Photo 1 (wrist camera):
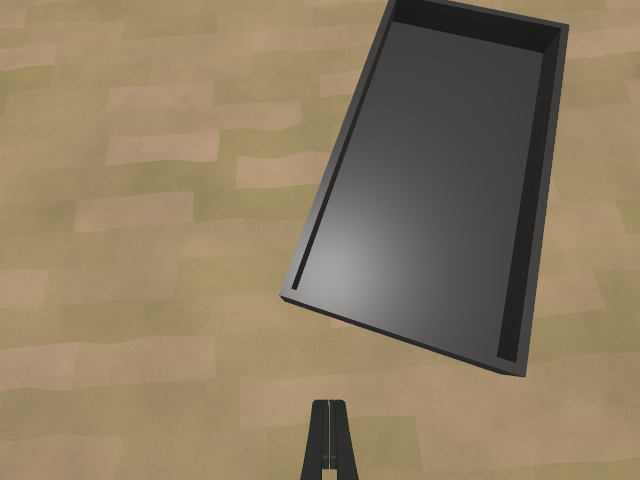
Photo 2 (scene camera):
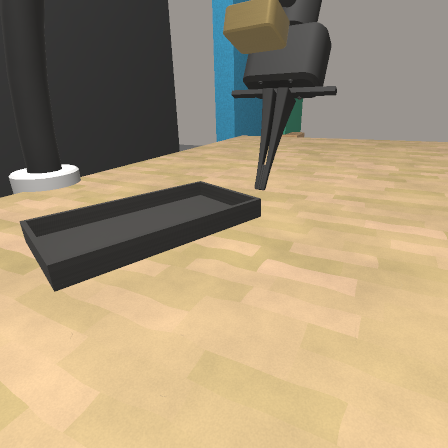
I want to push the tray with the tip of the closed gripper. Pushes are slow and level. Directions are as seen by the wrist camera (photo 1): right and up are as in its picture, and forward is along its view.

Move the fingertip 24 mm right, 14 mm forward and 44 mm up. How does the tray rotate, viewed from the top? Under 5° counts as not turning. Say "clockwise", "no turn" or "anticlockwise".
no turn

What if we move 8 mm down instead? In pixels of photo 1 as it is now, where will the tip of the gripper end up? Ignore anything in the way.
[329, 425]
